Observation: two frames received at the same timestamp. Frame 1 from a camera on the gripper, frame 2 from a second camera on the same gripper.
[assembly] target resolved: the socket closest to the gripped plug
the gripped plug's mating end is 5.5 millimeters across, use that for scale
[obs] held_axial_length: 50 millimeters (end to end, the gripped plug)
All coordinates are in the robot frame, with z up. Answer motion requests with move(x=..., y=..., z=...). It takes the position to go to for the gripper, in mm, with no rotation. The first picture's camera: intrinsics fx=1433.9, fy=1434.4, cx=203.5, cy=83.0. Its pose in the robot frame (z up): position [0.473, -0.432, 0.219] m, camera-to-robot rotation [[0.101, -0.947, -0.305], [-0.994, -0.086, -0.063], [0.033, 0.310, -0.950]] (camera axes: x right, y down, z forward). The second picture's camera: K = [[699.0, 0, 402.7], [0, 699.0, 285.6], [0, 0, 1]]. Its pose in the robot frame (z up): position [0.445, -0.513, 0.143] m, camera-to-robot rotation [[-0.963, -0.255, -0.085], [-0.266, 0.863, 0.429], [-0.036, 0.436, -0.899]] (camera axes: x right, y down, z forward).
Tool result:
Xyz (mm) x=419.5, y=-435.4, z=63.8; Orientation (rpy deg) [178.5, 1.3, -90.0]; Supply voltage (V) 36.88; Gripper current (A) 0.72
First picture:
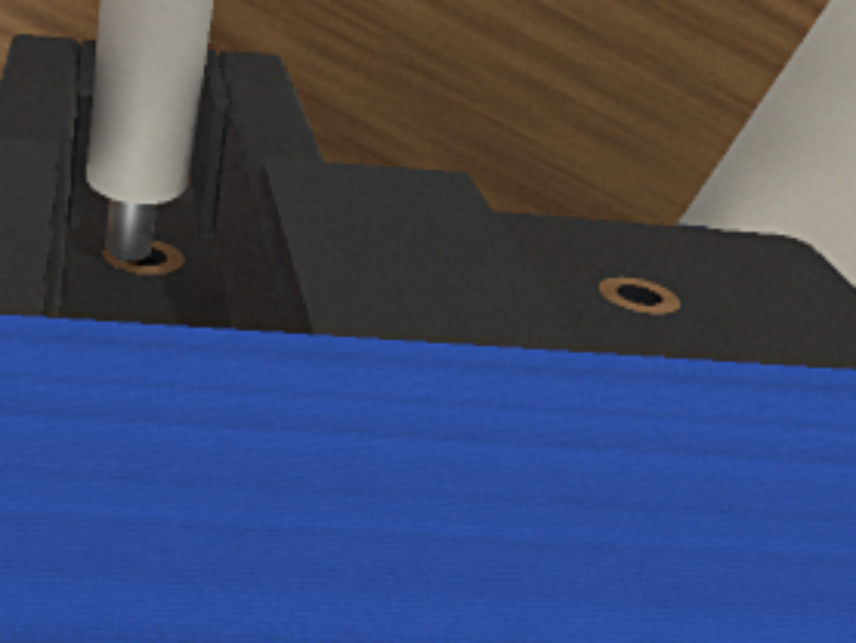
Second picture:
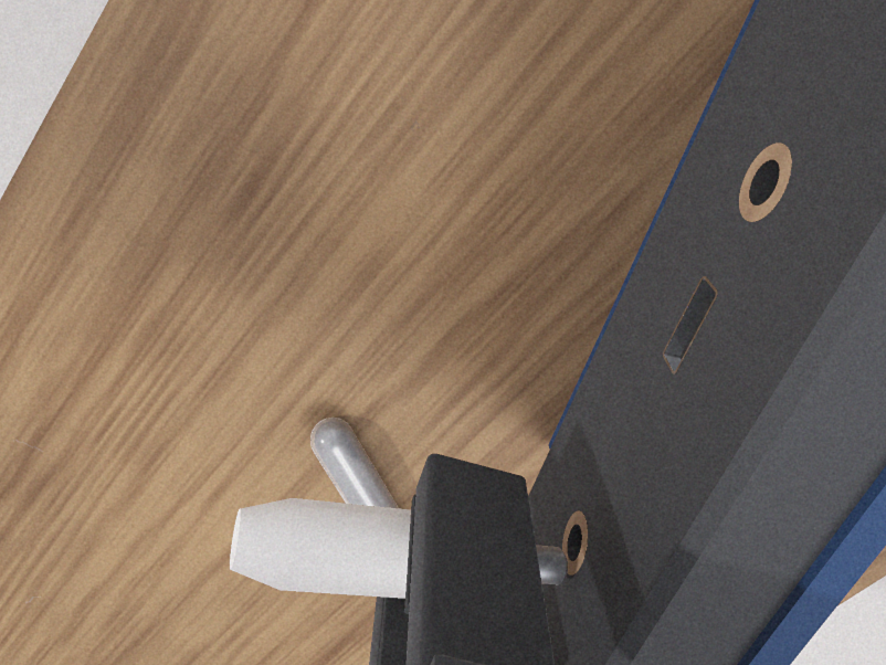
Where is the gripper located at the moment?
x=419.5, y=-435.4, z=63.8
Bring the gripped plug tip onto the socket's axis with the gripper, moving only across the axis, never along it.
move(x=419.5, y=-437.4, z=60.3)
